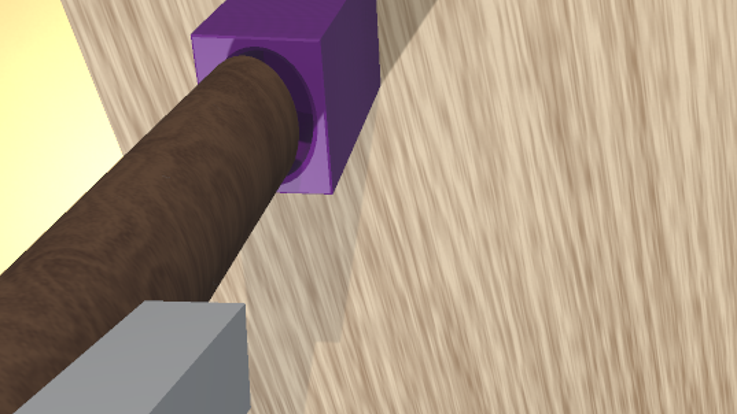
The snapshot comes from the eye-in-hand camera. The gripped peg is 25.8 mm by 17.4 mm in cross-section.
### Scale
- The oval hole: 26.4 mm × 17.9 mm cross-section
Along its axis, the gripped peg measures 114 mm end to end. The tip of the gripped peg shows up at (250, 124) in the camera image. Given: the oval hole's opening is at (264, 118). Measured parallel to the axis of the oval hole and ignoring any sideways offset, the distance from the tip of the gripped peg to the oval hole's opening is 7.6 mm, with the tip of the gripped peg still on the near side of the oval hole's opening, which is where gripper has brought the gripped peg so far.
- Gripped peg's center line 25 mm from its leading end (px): (208, 177)
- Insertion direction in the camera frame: [-0.03, -0.48, 0.88]
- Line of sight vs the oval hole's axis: 27°
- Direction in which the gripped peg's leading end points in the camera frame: [-0.04, -0.44, 0.90]
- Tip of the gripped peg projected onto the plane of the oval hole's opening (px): (261, 109)
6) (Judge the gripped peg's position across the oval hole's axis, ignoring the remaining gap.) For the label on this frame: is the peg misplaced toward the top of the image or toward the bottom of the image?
Top
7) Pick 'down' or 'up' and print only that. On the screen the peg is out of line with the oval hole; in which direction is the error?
up
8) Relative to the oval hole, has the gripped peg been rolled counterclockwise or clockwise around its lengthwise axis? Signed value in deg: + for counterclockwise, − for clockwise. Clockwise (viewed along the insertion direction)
0
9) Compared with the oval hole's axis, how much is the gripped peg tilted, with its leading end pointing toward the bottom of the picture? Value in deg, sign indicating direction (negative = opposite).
3
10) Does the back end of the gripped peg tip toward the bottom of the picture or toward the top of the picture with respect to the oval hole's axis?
Up
